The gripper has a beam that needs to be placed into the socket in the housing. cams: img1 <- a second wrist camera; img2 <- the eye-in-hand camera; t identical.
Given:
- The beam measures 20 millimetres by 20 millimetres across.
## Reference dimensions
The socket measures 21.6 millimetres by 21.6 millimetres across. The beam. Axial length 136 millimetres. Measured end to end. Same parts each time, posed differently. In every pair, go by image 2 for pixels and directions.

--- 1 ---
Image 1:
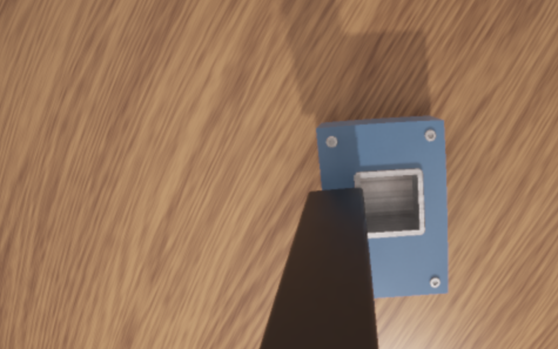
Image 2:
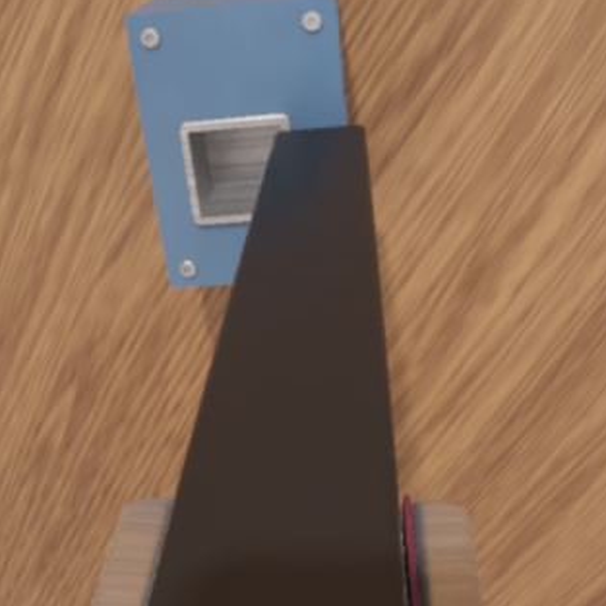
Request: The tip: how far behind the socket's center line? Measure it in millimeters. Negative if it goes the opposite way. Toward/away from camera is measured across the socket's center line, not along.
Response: -7
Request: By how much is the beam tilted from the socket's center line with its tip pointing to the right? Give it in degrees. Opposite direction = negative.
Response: 1
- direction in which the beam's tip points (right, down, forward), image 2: [0.04, -0.41, 0.91]

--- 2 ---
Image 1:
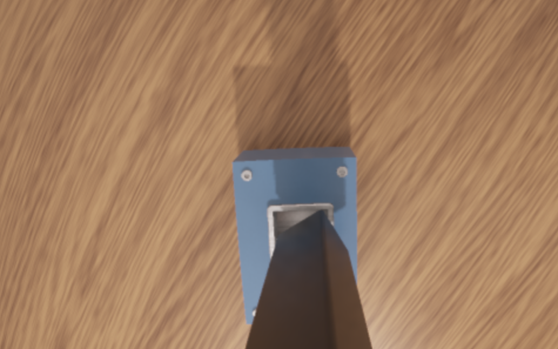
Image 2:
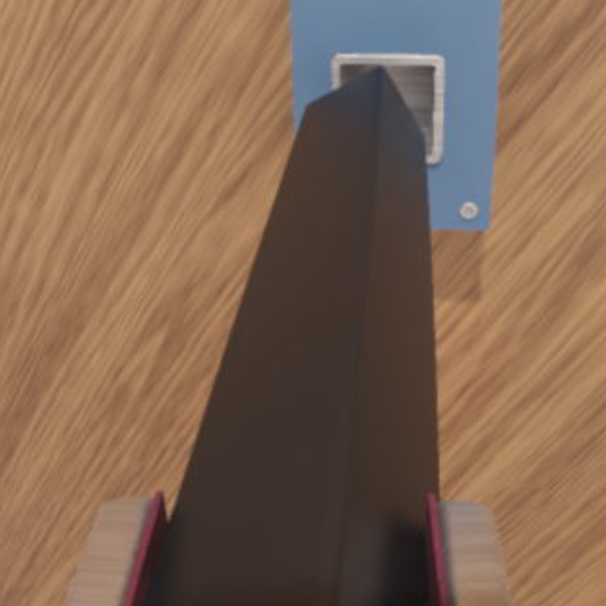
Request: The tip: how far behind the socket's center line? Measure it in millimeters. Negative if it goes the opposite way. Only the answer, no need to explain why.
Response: 1
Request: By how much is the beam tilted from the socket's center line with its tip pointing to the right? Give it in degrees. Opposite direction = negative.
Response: -1
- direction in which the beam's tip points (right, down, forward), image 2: [0.11, -0.49, 0.86]

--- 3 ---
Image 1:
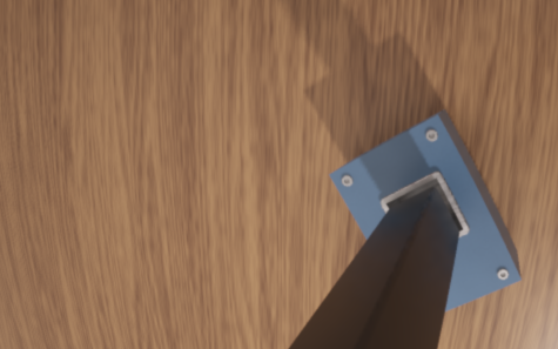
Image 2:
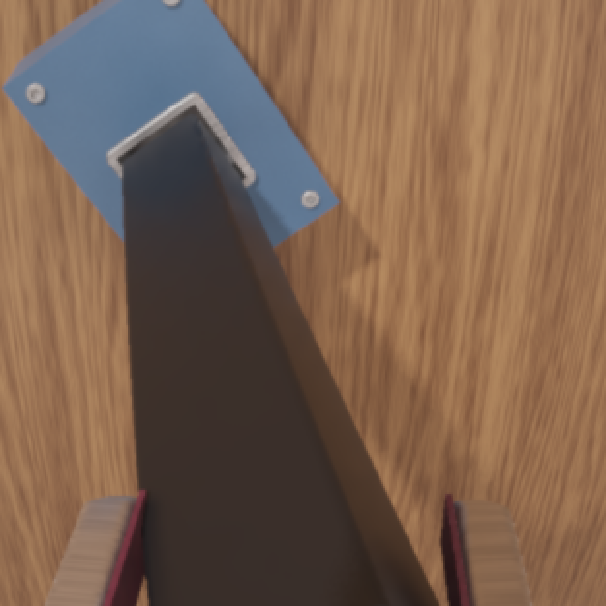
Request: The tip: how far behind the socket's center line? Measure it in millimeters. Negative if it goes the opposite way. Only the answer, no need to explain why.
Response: -1
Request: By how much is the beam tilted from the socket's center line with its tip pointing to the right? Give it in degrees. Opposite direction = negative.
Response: 0
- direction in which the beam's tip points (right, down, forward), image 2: [-0.22, -0.40, 0.89]

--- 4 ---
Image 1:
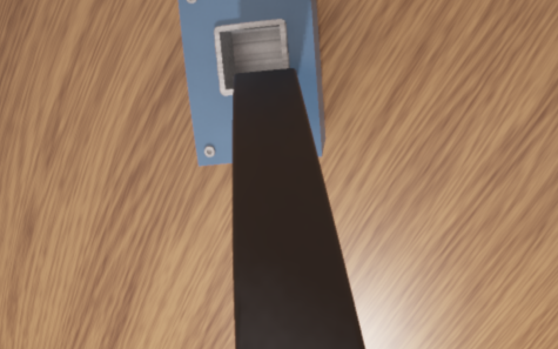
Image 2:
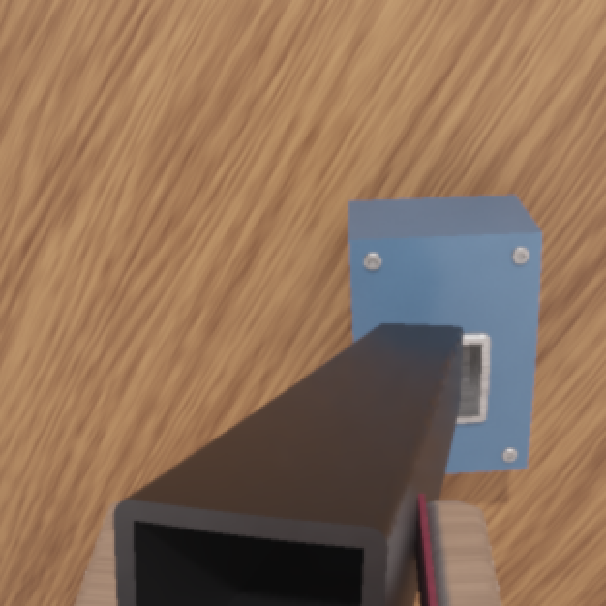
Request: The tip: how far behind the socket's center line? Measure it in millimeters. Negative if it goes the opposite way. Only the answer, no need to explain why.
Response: -14
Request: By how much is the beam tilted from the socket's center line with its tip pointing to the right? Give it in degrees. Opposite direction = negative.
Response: 6
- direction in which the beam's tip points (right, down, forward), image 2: [0.22, -0.02, 0.97]
